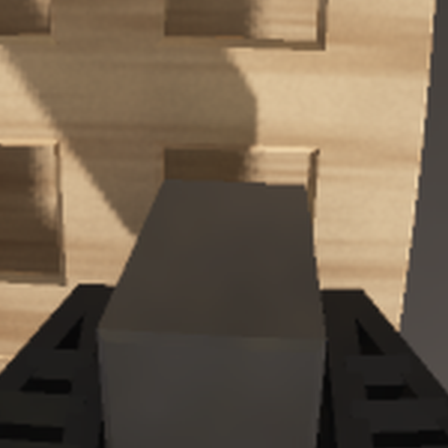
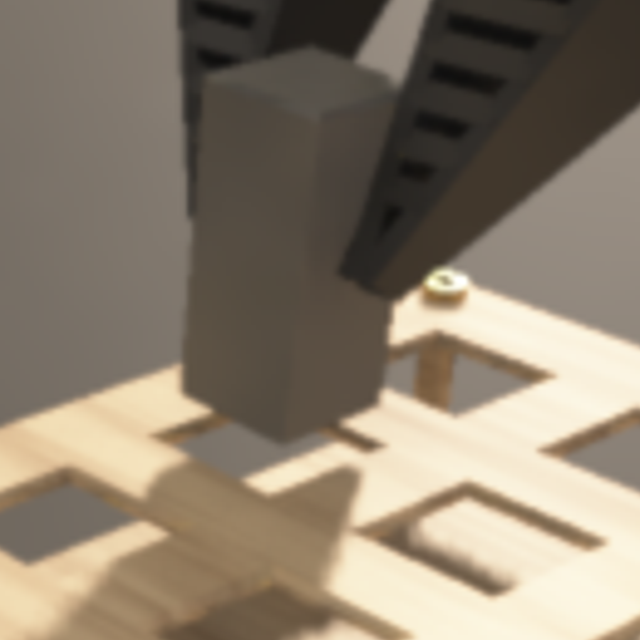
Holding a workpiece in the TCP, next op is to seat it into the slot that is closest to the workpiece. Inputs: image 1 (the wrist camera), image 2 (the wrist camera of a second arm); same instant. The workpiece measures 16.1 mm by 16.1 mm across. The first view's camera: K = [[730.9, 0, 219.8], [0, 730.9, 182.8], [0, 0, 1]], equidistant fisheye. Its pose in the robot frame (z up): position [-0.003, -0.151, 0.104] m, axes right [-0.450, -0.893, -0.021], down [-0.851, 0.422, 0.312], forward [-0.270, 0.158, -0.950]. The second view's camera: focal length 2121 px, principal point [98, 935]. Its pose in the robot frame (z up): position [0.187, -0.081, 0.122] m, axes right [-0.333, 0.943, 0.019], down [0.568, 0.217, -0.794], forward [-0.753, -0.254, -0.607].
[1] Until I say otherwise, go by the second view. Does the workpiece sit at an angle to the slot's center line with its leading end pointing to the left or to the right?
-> left
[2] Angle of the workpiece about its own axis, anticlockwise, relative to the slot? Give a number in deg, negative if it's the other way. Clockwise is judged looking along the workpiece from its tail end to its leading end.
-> +1
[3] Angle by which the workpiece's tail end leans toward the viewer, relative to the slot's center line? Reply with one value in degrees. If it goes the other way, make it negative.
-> +2
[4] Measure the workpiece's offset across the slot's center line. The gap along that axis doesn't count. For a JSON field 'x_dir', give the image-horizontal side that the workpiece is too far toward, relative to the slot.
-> right
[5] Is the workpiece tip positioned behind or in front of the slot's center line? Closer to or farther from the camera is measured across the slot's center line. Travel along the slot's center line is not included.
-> behind
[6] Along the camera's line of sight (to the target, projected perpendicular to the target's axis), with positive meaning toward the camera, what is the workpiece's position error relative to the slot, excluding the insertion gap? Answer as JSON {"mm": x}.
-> {"mm": -1.0}
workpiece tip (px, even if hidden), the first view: [233, 245]
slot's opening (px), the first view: [234, 222]
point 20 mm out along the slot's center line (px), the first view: [233, 297]
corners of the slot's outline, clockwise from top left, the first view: [162, 150], [310, 155], [301, 288], [162, 284]
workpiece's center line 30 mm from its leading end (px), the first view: [214, 389]
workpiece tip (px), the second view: [279, 404]
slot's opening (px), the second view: [268, 440]
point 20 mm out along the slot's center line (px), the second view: [280, 266]
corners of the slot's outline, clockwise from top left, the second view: [158, 436], [266, 396], [378, 444], [270, 488]
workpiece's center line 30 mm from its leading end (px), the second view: [309, 135]
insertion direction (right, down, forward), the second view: [-0.02, 0.79, 0.61]
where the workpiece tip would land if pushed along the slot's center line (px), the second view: [276, 437]
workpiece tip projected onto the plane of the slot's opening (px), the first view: [233, 232]
